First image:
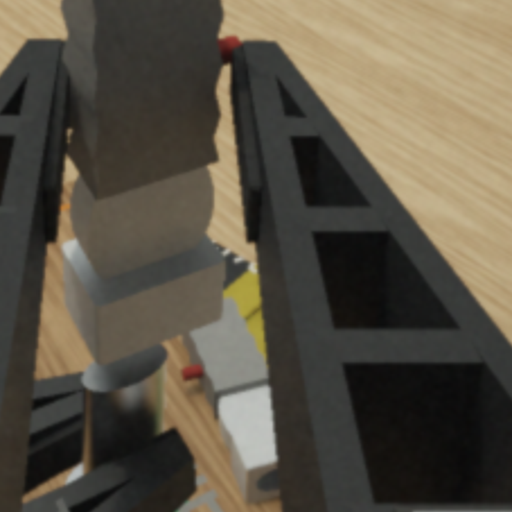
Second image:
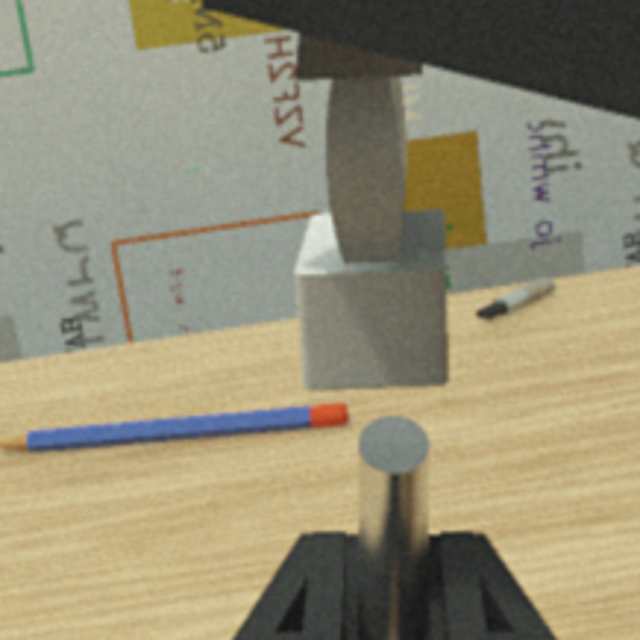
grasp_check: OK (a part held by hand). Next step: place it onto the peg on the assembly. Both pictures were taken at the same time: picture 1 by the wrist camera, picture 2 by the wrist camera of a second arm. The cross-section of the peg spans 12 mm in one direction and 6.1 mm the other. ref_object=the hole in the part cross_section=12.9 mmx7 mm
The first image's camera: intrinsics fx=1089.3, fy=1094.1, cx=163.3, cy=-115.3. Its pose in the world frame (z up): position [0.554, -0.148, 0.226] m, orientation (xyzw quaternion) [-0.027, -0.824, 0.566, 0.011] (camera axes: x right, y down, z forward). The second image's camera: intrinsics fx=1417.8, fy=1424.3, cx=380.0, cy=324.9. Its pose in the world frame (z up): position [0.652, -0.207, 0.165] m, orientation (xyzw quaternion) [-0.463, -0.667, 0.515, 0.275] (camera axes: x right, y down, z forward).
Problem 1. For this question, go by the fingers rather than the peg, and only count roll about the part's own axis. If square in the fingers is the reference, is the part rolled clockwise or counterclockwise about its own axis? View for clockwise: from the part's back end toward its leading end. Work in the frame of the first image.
Counterclockwise
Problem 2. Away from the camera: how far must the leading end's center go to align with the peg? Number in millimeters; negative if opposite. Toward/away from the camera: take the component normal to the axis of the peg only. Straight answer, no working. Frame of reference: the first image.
-2.4
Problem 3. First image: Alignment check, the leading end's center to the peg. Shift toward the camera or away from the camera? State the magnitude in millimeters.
Toward, 2.4 mm
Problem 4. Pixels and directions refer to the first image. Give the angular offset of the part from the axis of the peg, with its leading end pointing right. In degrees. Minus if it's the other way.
1
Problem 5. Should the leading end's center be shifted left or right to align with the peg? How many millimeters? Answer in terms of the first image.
Left, 2.1 mm
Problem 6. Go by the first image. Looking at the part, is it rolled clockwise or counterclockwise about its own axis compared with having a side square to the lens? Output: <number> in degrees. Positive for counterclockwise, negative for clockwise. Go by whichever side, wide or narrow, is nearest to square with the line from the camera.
25
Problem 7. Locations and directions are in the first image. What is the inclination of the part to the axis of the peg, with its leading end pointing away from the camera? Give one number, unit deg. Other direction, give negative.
-3
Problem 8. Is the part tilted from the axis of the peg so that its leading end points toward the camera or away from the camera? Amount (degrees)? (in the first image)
Toward, 3°
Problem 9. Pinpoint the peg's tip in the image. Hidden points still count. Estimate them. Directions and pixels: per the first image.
[125, 365]
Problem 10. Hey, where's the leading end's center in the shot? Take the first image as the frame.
[143, 311]
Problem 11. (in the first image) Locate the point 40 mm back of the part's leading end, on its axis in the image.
[142, 45]
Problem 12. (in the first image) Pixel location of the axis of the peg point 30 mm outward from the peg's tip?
[129, 187]
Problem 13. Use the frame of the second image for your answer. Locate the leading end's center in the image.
[380, 351]
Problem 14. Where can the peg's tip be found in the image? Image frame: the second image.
[393, 443]
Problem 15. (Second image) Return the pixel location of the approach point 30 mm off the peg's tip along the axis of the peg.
[395, 86]
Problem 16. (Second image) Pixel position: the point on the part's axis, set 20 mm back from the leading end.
[367, 116]
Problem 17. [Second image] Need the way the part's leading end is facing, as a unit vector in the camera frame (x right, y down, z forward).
[0.05, 0.94, 0.33]
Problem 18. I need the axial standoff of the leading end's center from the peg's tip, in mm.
7.1 mm
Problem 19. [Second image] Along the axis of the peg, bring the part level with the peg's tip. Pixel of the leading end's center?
[380, 429]
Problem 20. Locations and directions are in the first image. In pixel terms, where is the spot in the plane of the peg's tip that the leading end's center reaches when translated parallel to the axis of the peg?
[141, 350]
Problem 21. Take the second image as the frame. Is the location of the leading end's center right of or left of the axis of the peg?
Left
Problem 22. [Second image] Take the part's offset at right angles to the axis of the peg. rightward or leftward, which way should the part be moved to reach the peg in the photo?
rightward
